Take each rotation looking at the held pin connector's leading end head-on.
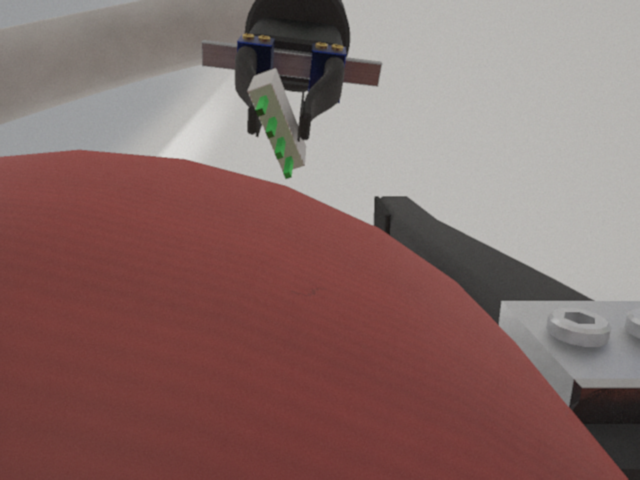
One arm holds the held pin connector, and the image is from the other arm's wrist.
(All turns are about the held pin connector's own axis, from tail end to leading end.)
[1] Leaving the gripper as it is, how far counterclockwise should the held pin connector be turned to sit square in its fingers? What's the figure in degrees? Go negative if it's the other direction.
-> -26
